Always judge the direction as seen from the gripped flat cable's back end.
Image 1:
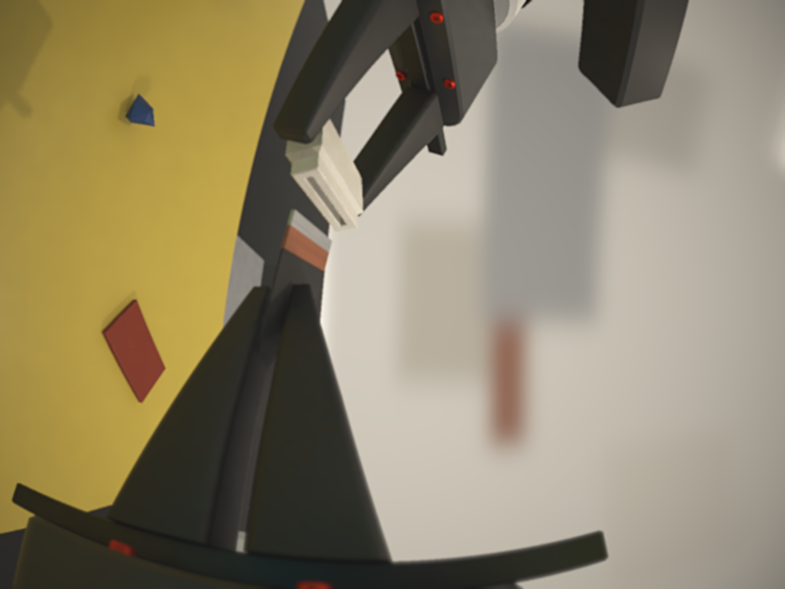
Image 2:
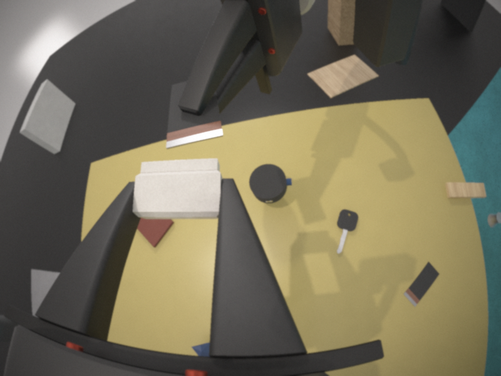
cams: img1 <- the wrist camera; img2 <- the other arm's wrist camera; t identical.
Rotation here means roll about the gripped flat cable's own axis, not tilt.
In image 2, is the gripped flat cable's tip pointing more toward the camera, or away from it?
Toward

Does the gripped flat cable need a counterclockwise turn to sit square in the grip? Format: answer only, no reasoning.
No

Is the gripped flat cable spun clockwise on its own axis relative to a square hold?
No
